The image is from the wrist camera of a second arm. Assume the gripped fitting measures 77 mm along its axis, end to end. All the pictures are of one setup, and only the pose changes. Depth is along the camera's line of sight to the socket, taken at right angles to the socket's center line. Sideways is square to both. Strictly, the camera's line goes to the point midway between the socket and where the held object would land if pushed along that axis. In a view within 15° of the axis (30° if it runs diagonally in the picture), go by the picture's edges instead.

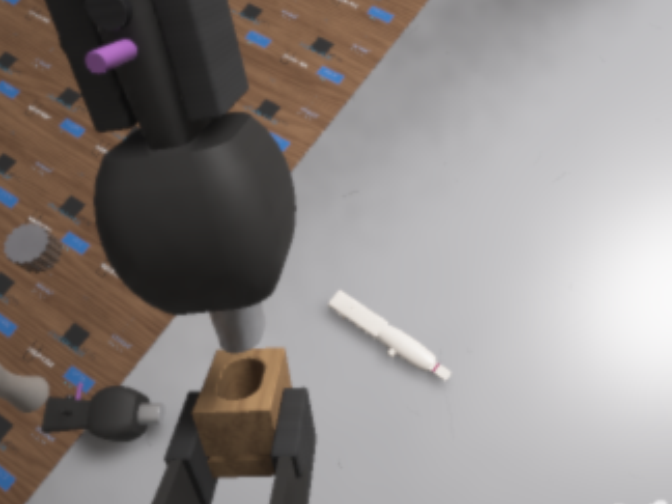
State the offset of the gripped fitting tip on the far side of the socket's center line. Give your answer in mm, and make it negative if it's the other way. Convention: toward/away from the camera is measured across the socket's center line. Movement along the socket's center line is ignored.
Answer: -9
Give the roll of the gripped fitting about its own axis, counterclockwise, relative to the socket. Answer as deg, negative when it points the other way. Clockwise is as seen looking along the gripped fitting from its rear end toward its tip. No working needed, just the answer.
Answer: 0
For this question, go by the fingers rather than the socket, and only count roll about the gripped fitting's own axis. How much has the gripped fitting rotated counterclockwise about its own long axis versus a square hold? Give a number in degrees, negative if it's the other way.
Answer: 0
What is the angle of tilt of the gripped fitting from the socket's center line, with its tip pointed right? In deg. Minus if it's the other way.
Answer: 4
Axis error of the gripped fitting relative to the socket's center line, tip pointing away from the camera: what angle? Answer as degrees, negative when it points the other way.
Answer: -4
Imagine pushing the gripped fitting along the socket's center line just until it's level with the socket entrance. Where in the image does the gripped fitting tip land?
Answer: [258, 397]
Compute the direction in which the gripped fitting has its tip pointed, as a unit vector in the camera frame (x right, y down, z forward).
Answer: [0.12, 0.84, 0.53]

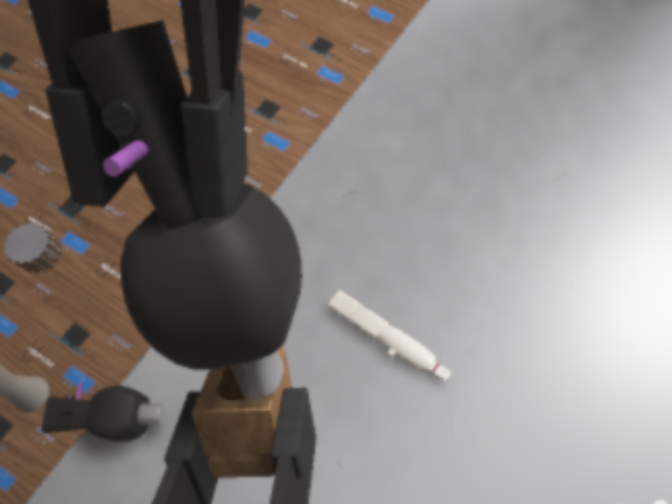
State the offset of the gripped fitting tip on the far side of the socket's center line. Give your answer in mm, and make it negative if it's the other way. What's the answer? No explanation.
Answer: -6
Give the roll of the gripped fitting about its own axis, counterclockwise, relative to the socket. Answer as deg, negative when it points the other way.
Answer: -1
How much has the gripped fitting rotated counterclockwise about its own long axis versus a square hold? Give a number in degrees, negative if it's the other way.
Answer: -1
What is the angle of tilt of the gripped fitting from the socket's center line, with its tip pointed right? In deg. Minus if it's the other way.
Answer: 9
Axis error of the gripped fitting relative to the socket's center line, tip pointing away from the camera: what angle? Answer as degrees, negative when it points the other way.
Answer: -8
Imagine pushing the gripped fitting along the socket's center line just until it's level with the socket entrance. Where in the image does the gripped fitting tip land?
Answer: [265, 388]
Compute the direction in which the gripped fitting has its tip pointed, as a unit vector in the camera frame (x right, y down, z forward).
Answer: [0.22, 0.84, 0.49]

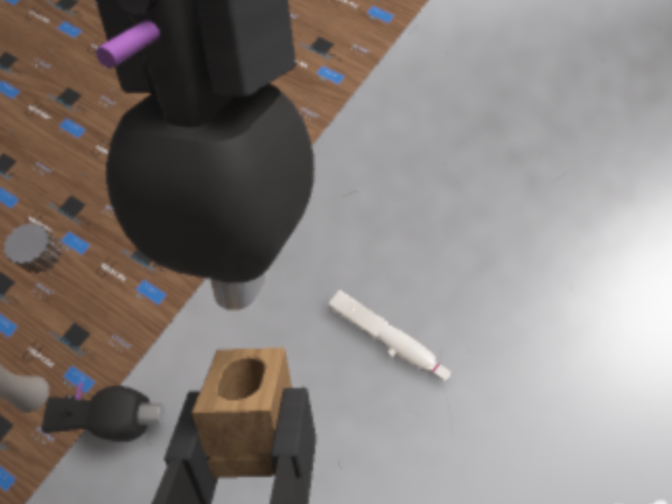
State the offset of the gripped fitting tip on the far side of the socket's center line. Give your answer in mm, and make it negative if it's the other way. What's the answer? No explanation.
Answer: 2
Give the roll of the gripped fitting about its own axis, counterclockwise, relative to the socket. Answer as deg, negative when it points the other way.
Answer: -15
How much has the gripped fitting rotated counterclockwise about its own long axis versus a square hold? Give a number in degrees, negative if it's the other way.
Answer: 0
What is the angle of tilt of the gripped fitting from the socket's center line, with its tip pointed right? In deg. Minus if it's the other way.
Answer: -1
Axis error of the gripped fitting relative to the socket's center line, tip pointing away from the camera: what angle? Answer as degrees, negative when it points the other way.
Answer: 10
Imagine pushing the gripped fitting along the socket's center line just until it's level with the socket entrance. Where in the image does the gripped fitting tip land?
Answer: [258, 368]
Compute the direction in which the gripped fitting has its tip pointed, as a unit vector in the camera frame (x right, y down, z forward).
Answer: [-0.03, 0.73, 0.68]
